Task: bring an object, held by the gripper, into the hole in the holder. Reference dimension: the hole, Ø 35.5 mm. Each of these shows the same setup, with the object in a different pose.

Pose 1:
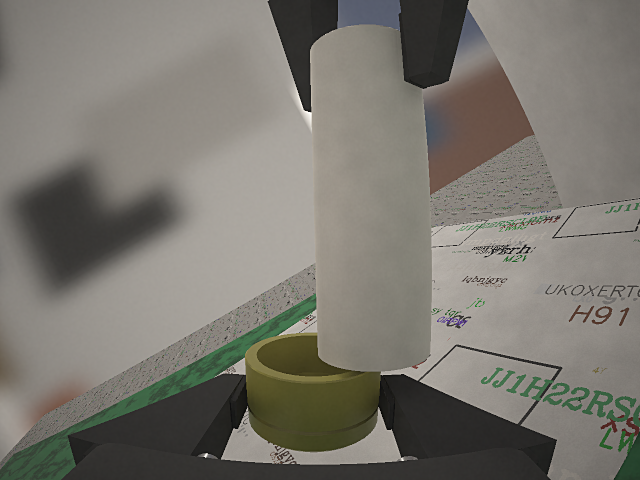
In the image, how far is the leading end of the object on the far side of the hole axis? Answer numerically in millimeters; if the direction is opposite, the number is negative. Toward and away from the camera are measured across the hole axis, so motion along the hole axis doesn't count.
-0.2
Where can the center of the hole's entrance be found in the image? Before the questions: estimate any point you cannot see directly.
[313, 353]

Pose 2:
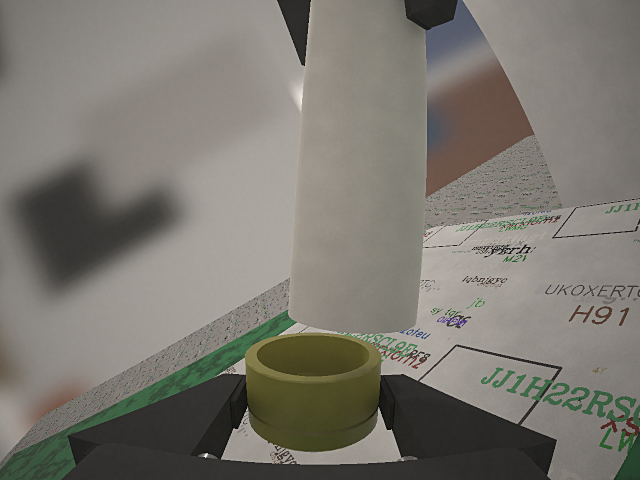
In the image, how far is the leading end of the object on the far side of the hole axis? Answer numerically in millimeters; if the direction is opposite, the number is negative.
-11.4
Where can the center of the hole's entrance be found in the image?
[313, 353]

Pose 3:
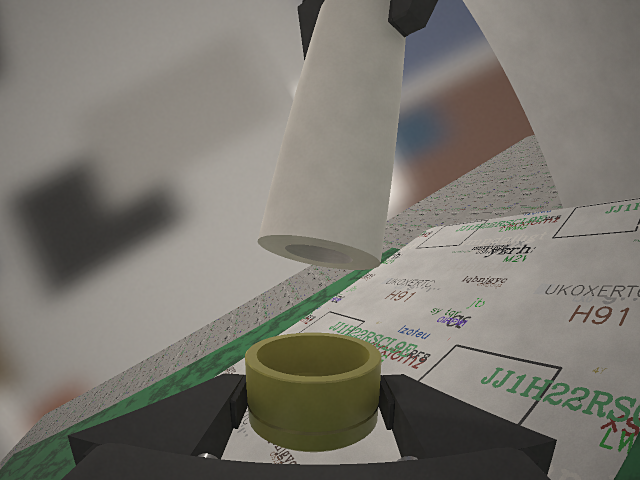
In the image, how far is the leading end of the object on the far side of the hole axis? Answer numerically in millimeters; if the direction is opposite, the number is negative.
-6.4
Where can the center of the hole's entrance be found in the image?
[313, 353]

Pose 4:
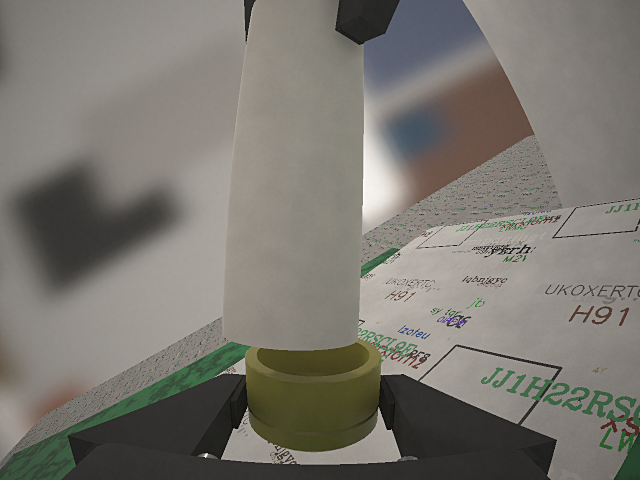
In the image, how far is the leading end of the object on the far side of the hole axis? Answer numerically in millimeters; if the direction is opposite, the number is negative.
-17.5
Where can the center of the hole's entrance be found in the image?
[313, 353]
